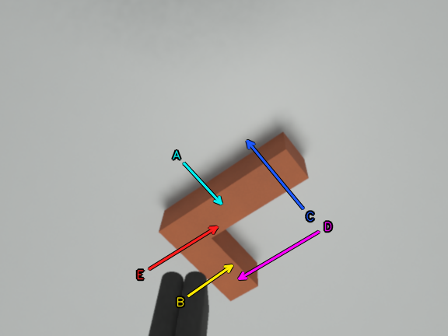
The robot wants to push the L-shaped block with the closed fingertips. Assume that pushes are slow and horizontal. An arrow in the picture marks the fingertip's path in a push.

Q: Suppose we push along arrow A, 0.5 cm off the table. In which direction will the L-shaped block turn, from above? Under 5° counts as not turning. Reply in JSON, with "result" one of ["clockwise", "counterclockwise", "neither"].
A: {"result": "neither"}
